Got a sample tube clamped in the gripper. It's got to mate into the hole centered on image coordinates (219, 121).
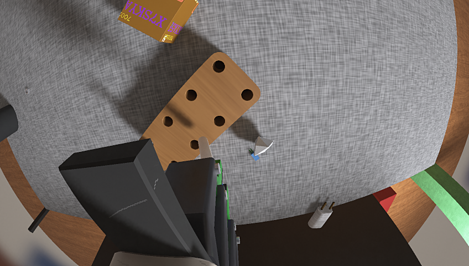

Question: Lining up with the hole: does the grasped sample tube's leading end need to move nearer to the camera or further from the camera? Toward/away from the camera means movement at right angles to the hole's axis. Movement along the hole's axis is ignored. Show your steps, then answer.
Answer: Leading end at [202, 140], hole at [219, 121]
Gap along the axis ≈ 12.4 mm
Pushed straight in, it lands at [204, 134]
Its miss has a component of 16.3 px further from the camera
Scale that way ≈ 0.95 px/mm
Offset = 16.3 / 0.95 = 17.2 mm
So: Nearer
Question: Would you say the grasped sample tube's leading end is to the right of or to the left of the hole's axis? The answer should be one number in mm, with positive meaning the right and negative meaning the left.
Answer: -11.8
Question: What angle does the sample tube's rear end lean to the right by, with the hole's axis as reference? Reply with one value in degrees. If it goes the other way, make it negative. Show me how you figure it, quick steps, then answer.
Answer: Leading end at [202, 140]
30 mm back along its center line: [206, 155]
If it were straight, that would be at [198, 158]
The difference has a component of 7.2 px to the right
At about 1.28 px/mm, that's 7.2 / 1.28 = 5.6 mm
Its rear end leans asin(5.6 / 30) = 11° that way, so its leading end points to the left
So: 11
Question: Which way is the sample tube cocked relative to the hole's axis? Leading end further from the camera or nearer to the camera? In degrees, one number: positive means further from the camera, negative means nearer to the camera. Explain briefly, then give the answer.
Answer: Leading end at [202, 140]
30 mm back along its center line: [206, 155]
If it were straight, that would be at [198, 158]
The difference has a component of 3.6 px nearer to the camera
At about 1.07 px/mm, that's 3.6 / 1.07 = 3.4 mm
Its rear end leans asin(3.4 / 30) = 7° that way, so its leading end points further from the camera
So: 7
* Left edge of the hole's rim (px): [213, 120]
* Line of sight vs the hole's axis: 21 degrees
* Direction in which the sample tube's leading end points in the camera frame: [-0.22, -0.34, 0.92]
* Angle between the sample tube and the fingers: 12 degrees
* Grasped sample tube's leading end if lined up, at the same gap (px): [218, 126]
